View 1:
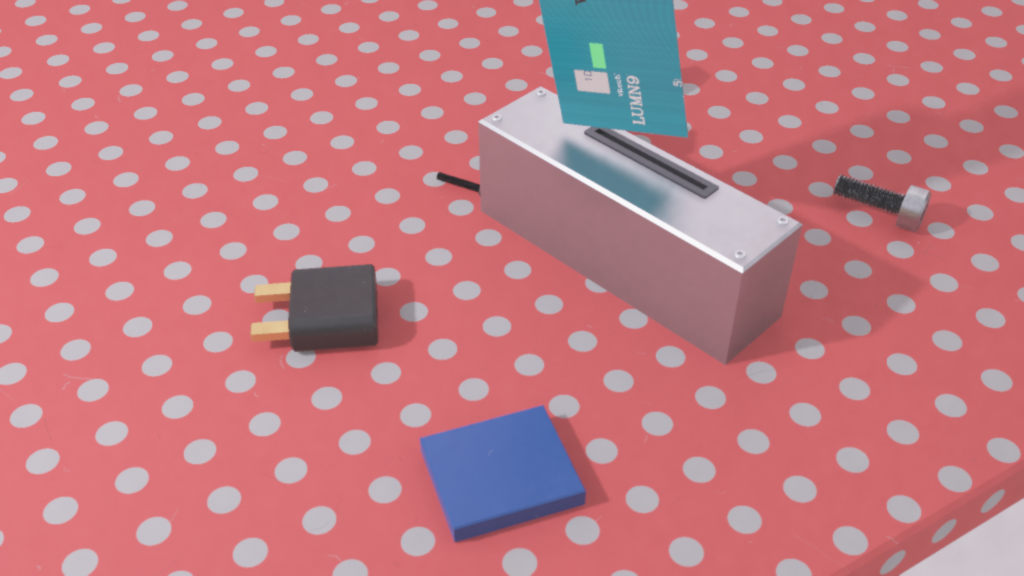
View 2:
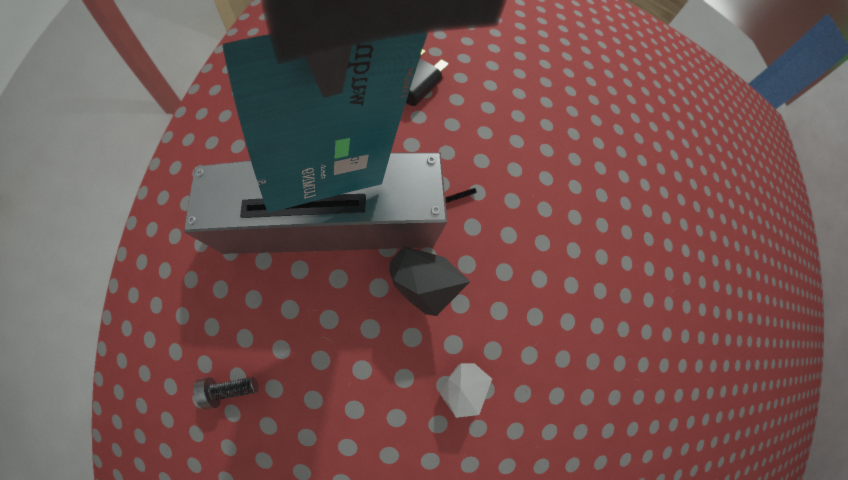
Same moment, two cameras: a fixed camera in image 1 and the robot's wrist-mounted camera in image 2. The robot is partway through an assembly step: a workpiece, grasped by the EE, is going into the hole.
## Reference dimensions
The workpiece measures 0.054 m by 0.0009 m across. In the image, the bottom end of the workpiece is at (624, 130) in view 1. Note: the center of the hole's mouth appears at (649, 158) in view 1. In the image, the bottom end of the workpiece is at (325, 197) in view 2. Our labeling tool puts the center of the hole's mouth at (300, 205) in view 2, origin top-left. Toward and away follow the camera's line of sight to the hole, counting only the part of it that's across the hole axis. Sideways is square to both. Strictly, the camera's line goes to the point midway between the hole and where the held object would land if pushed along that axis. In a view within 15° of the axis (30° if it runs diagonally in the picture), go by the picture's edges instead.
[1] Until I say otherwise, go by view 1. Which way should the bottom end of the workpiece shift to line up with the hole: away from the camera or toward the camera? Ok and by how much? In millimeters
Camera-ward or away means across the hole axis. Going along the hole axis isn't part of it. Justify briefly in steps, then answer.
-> View 1: bottom at (624, 130), hole at (649, 158)
View 2: bottom at (325, 197), hole at (300, 205)
Let g be the gap along the axis, d the offset away from view 1's camera, and s the offset to the right in view 1
s ≈ -11.0 mm
In view 1 it looks 10.2 mm out along the axis: 0.81 g + 0.58 d + 0.01 s = 10.2
In view 2 it looks -3.3 mm out along the axis: 0.44 g - 0.9 d - 0.06 s = -3.3
Solving: g = 7.1 mm, d = 7.9 mm
Answer: 7.9 mm toward
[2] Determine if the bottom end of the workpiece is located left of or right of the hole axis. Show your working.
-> Bottom at (624, 130), hole at (649, 158)
Gap along the axis ≈ 7.0 mm
Pushed straight in, it lands at (622, 144)
Its miss has a component of 27.7 px left
Scale that way ≈ 2.5 px/mm
Offset = 27.7 / 2.5 = 11.1 mm
Answer: Left
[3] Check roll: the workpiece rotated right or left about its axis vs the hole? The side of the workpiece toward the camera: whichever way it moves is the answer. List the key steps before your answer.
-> Across its bottom, its midline runs from (566, 123) to (684, 137)
Matched to the hole, that would run from (577, 113) to (674, 148)
So it's rolled about 18° right
Answer: Right
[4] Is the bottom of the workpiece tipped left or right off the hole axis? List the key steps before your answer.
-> Bottom at (624, 130)
50 mm back along its center line: (606, 18)
If it were straight, that would be at (633, 17)
The difference has a component of 26.3 px left
At about 2.71 px/mm, that's 26.3 / 2.71 = 9.7 mm
Its back end leans asin(9.7 / 50) = 11° that way, so its bottom points right
Answer: Right
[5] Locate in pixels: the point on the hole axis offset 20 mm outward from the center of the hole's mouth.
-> (653, 115)
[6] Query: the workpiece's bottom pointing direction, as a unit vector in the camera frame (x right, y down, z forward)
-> [0.19, 0.73, 0.65]
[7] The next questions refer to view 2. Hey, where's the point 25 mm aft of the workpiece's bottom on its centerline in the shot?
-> (325, 165)
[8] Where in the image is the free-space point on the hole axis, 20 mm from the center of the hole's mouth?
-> (289, 187)
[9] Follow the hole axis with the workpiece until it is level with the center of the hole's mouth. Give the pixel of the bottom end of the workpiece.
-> (328, 203)
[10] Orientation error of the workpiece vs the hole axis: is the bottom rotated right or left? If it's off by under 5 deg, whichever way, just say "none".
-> Left
